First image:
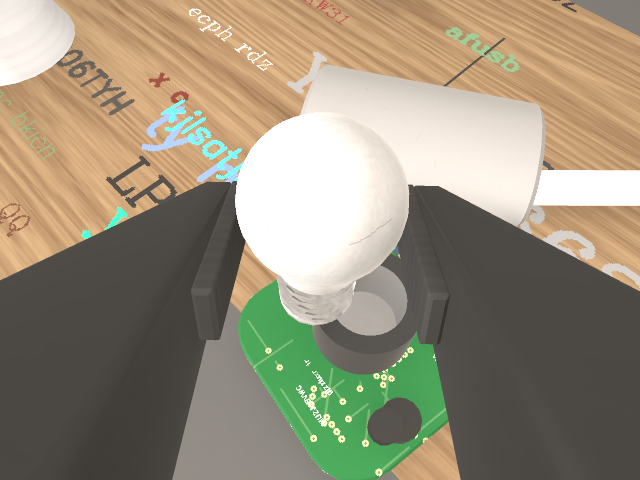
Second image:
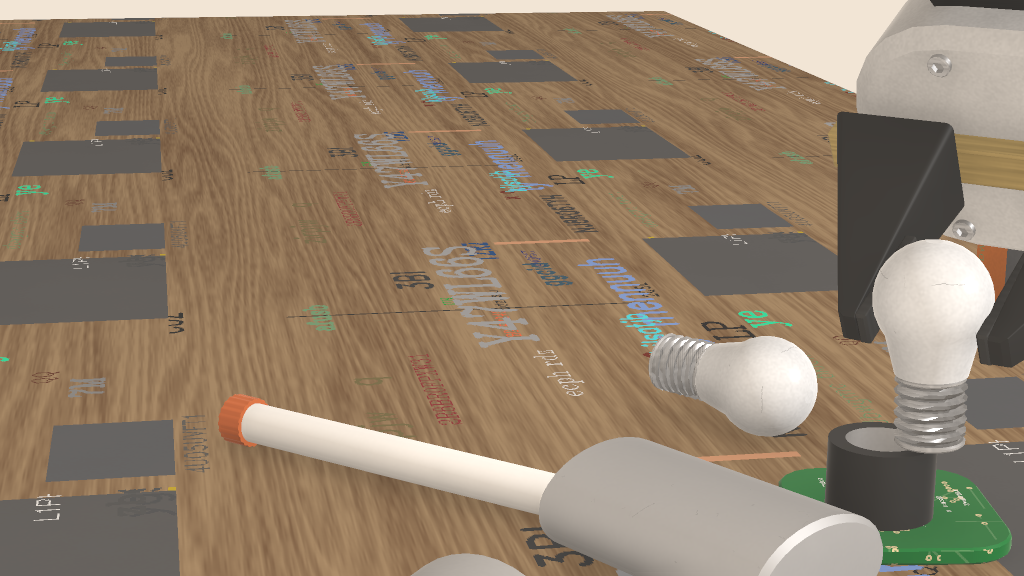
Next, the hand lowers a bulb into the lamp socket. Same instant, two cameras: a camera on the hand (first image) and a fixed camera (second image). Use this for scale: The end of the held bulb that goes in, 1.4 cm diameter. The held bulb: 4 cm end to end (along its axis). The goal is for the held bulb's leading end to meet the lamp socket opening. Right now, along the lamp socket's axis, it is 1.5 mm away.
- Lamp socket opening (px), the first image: (368, 297)
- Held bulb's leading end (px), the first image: (315, 291)
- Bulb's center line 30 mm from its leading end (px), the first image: (322, 195)
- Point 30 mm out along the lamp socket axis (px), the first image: (390, 210)
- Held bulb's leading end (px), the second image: (929, 442)
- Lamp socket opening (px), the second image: (882, 439)
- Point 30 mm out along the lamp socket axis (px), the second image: (891, 291)
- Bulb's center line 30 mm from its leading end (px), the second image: (933, 292)
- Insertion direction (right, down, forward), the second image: [-0.01, 0.97, 0.25]
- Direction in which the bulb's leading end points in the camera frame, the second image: [0.03, 0.97, 0.26]
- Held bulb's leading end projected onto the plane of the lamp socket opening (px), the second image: (928, 449)
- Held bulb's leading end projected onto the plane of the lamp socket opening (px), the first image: (315, 294)
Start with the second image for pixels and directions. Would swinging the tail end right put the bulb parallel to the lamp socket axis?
Yes
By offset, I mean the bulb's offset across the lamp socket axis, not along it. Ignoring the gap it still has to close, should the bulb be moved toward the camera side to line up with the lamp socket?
No
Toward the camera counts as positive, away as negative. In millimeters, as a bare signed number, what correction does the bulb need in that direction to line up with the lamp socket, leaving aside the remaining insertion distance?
-4.2
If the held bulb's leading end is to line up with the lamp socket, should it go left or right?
Left
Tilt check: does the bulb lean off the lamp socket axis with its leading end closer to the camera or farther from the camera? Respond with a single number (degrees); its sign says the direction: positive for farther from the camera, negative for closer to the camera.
1
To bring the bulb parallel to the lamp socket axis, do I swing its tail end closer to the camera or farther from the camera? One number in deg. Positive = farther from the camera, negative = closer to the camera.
1
